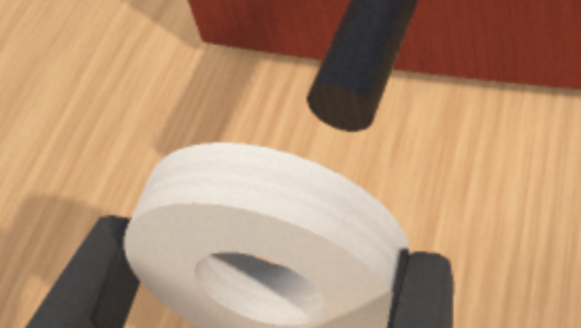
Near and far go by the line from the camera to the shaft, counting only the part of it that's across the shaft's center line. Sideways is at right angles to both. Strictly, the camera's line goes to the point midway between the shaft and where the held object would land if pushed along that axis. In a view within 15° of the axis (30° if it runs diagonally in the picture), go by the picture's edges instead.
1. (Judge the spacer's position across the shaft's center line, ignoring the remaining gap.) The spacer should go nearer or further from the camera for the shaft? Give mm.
Further, 5.4 mm.
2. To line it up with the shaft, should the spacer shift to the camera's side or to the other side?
the other side
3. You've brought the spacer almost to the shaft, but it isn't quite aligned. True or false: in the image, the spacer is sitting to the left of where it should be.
True
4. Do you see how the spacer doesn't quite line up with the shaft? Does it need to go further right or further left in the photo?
It needs to go further right.
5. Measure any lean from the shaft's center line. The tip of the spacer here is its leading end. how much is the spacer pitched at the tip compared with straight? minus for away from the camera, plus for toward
-4.2°
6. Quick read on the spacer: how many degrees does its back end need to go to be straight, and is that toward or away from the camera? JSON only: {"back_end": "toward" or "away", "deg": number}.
{"back_end": "away", "deg": 4.2}
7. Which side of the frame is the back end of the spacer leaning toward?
Right
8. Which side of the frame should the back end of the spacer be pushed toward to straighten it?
Left
